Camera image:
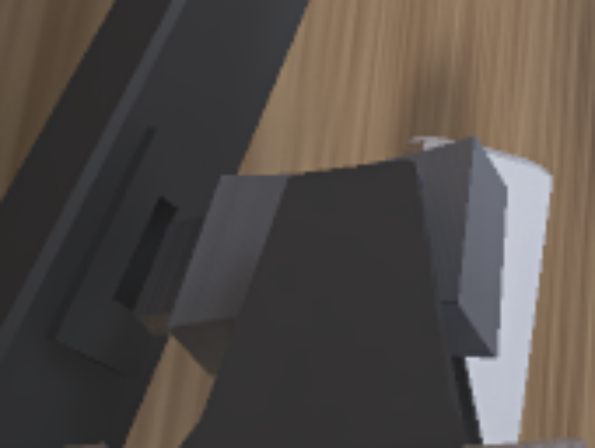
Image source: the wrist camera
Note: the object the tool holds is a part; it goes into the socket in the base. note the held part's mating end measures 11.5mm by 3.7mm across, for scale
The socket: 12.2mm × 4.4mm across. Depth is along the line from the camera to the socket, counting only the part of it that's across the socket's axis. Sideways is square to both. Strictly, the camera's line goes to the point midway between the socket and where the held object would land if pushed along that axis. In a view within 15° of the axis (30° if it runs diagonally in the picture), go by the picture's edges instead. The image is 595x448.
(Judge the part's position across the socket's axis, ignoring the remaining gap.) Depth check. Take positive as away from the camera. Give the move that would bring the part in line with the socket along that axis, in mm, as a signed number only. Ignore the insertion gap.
+2

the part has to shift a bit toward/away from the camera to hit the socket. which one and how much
away, 2 mm

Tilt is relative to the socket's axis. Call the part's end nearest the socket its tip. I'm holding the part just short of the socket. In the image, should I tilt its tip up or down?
Up

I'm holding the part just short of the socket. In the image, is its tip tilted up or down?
Down

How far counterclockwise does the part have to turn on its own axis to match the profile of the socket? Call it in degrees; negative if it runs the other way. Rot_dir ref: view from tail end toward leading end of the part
13

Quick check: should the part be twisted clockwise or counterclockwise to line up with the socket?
counterclockwise

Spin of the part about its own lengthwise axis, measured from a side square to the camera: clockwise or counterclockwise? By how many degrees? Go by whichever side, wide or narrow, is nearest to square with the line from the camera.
34 degrees clockwise

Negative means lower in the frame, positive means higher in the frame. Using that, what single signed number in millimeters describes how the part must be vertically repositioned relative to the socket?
+2 mm

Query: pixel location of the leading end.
(159, 276)

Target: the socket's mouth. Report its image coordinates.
(146, 251)

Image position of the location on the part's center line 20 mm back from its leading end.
(301, 260)

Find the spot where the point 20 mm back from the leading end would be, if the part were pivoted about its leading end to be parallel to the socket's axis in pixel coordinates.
(295, 322)
